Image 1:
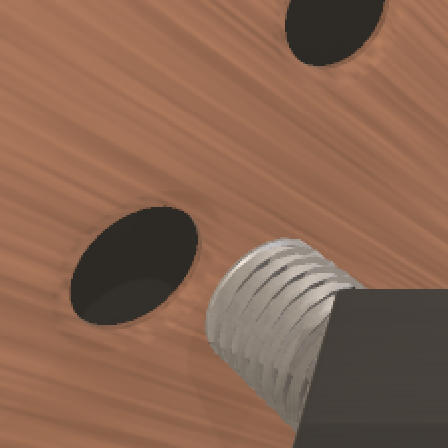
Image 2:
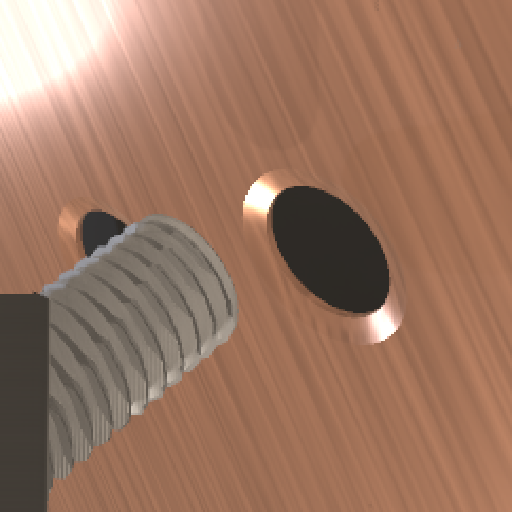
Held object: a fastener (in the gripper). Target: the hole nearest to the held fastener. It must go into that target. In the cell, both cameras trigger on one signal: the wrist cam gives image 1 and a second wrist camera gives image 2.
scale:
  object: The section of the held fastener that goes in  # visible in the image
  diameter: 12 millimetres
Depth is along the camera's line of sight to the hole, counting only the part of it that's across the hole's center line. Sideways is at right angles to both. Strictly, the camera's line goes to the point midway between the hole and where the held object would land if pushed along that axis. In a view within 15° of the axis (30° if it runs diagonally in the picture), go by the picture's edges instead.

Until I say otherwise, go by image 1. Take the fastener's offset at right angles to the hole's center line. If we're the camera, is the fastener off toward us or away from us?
away from us
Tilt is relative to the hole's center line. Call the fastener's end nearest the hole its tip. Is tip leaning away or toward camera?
away
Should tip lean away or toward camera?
toward
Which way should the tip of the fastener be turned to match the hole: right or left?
Right
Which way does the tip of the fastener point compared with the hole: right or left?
Left
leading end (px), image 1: (262, 297)
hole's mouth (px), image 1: (143, 272)
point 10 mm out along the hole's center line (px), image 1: (195, 330)
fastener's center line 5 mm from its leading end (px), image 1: (293, 323)
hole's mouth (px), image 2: (319, 256)
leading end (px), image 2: (187, 274)
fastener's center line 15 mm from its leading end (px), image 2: (53, 378)
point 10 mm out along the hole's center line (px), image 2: (249, 317)
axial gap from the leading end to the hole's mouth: 10.3 mm
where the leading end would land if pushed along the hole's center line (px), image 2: (260, 217)
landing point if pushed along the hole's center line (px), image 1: (206, 242)
